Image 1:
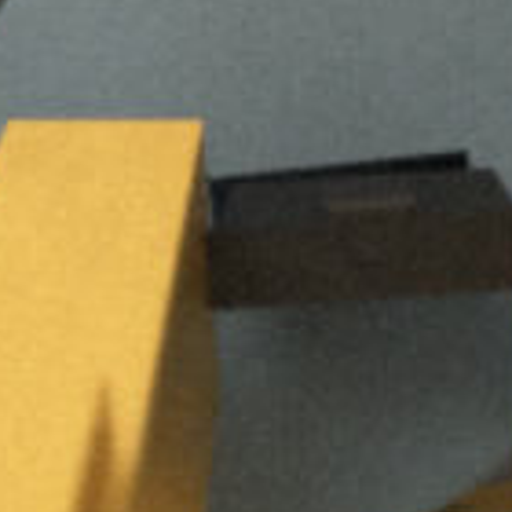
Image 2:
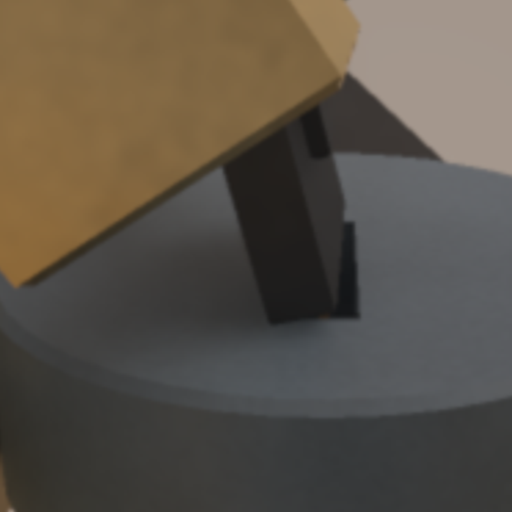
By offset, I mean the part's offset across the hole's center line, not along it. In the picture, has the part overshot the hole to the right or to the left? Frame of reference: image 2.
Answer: It has overshot to the left.

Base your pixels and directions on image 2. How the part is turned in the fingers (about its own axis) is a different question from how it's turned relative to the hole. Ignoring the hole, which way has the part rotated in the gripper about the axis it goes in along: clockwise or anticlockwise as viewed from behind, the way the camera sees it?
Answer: anticlockwise

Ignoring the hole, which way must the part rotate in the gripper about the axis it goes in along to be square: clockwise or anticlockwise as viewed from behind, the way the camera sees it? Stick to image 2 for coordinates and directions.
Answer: clockwise

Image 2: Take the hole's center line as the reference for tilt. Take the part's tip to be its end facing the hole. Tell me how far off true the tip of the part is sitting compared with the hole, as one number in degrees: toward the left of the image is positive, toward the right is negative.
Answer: -14°

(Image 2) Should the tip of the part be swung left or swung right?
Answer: It should be swung left.

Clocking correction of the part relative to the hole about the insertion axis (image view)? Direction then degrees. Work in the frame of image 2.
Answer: CCW 3 deg

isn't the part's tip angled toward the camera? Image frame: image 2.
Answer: no

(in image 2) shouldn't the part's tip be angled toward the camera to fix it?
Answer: yes

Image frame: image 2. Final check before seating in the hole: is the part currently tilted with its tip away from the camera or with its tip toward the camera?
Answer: It is tilted with its tip 2° away from the camera.

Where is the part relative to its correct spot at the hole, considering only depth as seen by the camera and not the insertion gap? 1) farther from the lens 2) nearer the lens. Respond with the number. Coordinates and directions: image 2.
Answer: 2
